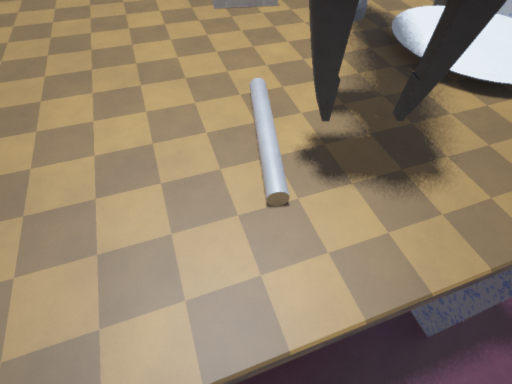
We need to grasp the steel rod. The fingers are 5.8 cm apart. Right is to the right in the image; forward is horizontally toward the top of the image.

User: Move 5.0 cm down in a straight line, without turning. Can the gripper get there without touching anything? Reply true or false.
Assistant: false
